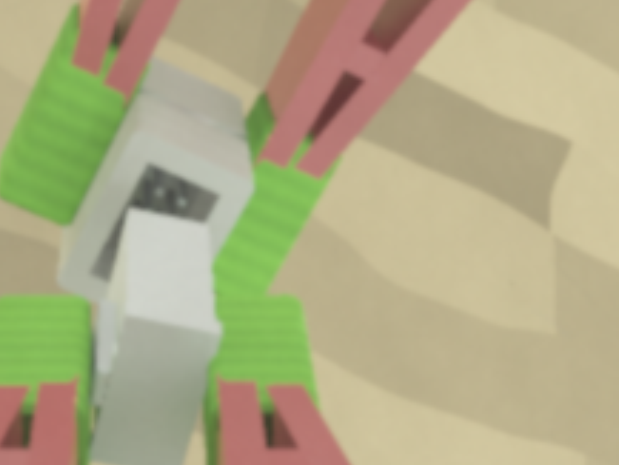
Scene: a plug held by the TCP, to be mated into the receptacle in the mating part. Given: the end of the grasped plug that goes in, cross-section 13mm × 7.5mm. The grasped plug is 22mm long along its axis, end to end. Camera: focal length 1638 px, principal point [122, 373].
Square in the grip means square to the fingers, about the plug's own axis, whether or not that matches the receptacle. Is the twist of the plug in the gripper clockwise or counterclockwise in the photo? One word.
clockwise
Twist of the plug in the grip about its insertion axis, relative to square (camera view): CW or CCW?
CW
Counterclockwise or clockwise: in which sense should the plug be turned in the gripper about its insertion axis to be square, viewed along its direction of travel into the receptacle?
Counterclockwise
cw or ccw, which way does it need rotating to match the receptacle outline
cw
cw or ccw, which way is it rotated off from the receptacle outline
ccw
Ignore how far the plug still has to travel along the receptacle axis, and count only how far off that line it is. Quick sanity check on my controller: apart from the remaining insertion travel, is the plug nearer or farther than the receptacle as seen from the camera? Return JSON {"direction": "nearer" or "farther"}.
{"direction": "farther"}
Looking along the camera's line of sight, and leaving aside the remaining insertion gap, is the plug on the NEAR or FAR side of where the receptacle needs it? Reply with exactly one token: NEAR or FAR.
FAR
